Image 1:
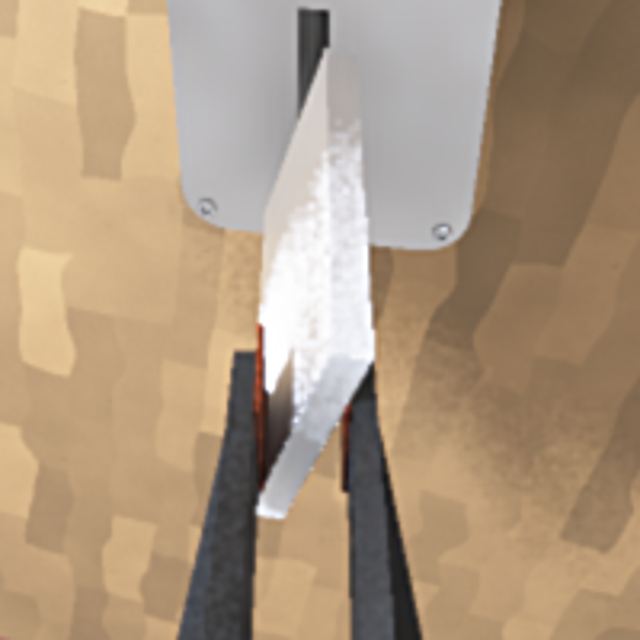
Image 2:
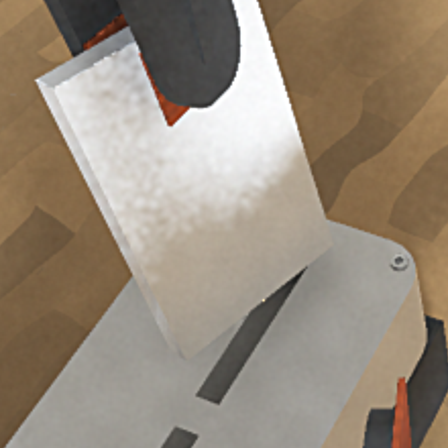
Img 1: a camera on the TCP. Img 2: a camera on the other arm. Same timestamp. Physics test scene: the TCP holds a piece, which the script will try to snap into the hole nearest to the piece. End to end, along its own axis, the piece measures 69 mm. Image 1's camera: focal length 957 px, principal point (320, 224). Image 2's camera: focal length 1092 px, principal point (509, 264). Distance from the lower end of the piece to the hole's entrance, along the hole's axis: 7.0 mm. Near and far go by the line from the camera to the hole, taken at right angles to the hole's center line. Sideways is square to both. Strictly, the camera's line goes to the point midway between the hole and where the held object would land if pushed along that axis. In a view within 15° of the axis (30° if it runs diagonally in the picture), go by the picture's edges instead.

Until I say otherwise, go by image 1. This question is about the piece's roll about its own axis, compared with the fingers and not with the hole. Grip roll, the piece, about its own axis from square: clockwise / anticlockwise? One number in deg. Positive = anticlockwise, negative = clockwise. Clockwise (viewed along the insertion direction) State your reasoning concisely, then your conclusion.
Across its leading end, its midline runs from (293, 136) to (321, 142)
Square in the fingers, that would run from (292, 139) to (321, 139)
So it's rolled about 17° clockwise
=> -17

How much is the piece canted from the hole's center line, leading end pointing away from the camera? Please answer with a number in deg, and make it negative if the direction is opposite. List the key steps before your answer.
Leading end at (307, 139)
50 mm back along its center line: (305, 339)
If it were straight, that would be at (252, 304)
The difference has a component of 21.7 px further from the camera
At about 4.69 px/mm, that's 21.7 / 4.69 = 4.6 mm
Its rear end leans asin(4.6 / 50) = 5° that way, so its leading end points nearer to the camera
=> -5

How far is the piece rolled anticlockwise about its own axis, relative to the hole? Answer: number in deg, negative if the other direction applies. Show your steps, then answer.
Across its leading end, its midline runs from (293, 136) to (321, 142)
Matched to the hole, that would run from (292, 139) to (321, 139)
So it's rolled about 17° clockwise
=> -17

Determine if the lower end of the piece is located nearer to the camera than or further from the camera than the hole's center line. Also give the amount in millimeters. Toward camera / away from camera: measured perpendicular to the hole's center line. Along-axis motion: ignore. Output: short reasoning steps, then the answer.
Image 1: leading end at (307, 139), hole at (312, 111)
Image 2: leading end at (255, 295), hole at (258, 321)
Let g be the gap along the axis, d the offset away from image 1's camera, and s the offset to the right in image 1
s ≈ 0.8 mm
In image 1 it looks 5.5 mm out along the axis: 0.51 g + 0.86 d = 5.5
In image 2 it looks 1.6 mm across the axis (right is positive): 0.89 d - 0.45 s = 1.6
Solving: g = 7.1 mm, d = 2.2 mm
=> 2.2 mm further

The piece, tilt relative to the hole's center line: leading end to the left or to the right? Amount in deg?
11° left

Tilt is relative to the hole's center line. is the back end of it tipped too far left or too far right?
right
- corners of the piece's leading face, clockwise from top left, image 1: (326, 46), (356, 54), (290, 218), (264, 212)
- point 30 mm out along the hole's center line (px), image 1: (284, 194)
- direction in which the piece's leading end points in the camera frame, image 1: [-0.01, -0.70, 0.72]
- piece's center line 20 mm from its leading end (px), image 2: (228, 228)
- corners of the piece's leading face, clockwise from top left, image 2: (171, 350), (317, 236), (334, 245), (187, 362)
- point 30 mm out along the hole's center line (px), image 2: (226, 242)
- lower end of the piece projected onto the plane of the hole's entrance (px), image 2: (262, 313)
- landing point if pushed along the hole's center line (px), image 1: (312, 121)
